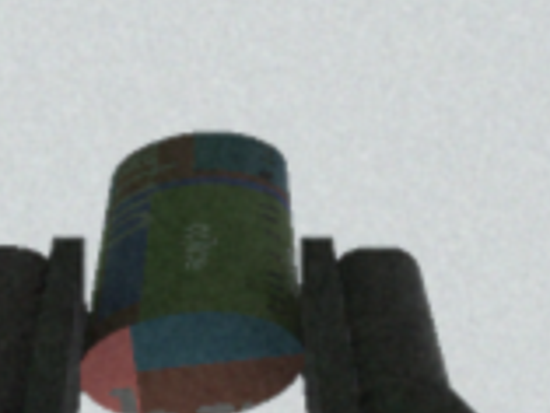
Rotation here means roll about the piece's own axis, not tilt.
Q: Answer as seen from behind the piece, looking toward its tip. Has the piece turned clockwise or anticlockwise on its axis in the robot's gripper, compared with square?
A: Anticlockwise

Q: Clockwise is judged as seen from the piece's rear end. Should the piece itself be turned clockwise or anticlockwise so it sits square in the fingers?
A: Clockwise
